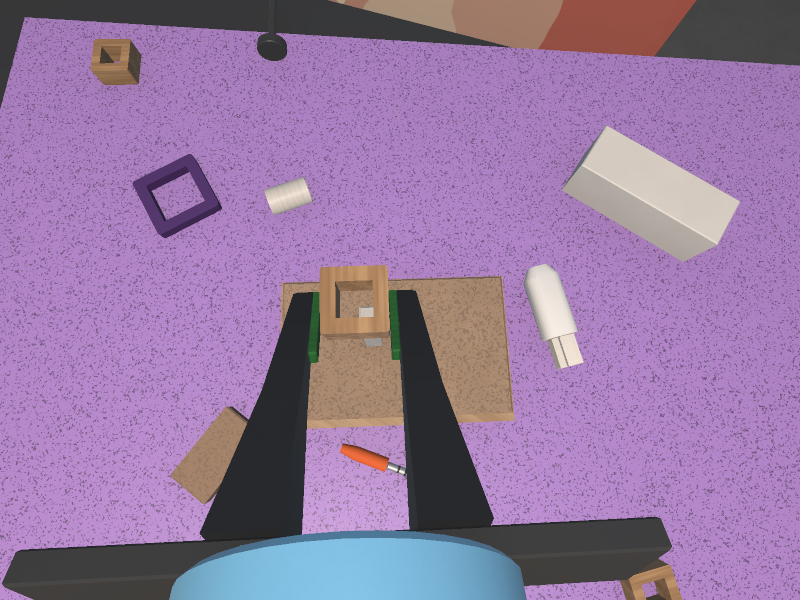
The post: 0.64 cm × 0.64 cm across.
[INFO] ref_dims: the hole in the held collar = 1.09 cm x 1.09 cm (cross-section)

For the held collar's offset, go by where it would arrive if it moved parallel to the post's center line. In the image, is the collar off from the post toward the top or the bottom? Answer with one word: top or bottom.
top
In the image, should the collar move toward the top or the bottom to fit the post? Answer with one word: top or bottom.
bottom
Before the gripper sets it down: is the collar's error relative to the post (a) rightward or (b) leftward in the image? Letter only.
b
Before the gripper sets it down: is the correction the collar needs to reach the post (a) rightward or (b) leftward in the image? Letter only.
a
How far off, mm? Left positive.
3.8 mm
